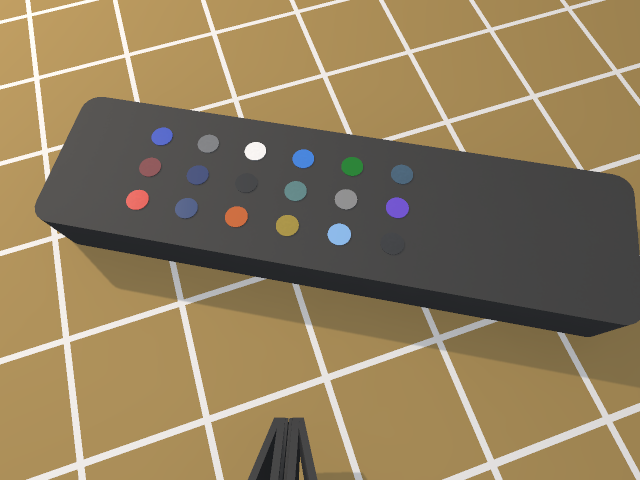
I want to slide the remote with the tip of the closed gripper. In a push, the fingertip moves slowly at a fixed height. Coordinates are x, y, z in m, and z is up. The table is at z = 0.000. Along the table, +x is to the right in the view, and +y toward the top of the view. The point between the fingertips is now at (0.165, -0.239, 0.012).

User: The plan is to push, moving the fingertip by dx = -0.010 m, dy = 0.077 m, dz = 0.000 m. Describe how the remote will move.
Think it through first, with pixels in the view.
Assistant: The push goes from (289, 430) to (265, 181).
In the view, it goes mostly up.
The center of mass is at (332, 211).
The push's line passes left of the center of mass.
Pushing up, left of the center of mass, turns it clockwise.
Answer: It slides, and turns clockwise by about 20° (seen from above).

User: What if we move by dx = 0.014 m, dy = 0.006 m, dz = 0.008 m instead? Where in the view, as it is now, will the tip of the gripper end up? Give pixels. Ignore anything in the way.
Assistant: (340, 406)

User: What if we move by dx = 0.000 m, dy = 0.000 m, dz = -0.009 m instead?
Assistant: (292, 430)
